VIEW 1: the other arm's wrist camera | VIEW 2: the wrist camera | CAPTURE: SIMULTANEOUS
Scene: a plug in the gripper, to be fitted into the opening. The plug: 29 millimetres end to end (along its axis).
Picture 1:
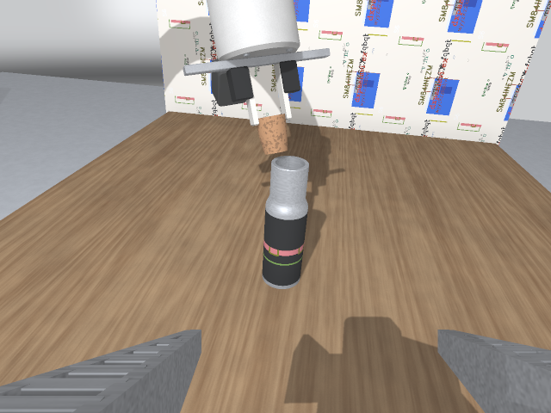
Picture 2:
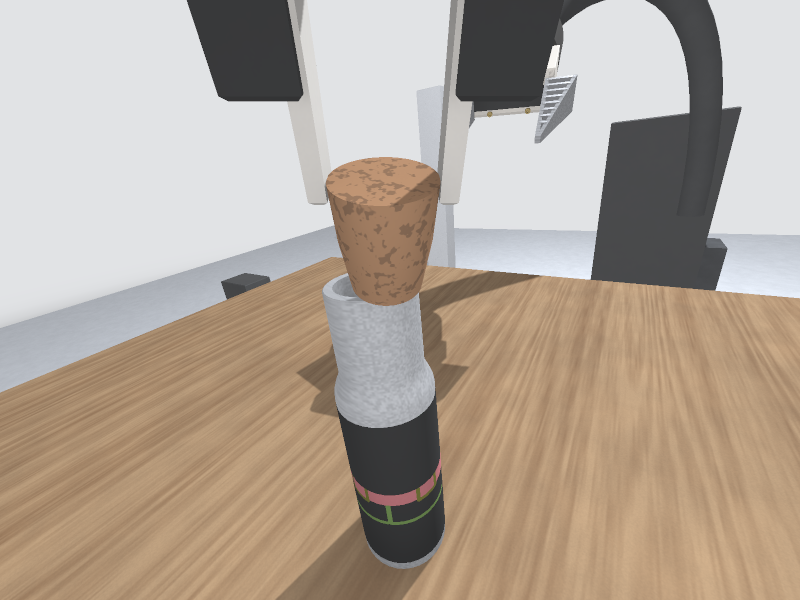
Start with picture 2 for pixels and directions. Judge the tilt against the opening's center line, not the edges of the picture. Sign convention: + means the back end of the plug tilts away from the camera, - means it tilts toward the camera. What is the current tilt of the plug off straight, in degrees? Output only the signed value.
-21
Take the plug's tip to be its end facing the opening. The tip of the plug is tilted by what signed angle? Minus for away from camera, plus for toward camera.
-21°
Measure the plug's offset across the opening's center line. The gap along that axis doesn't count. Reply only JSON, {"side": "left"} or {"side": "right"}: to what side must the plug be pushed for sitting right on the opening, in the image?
{"side": "left"}
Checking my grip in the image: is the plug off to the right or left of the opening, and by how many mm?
Right, 5 mm
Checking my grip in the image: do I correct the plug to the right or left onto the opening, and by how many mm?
Left, 5 mm
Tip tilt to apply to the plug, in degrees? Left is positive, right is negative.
-3°
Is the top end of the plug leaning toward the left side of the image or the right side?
Right side
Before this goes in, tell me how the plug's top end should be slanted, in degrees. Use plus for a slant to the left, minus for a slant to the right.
+3°
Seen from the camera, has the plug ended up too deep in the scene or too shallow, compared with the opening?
Too shallow
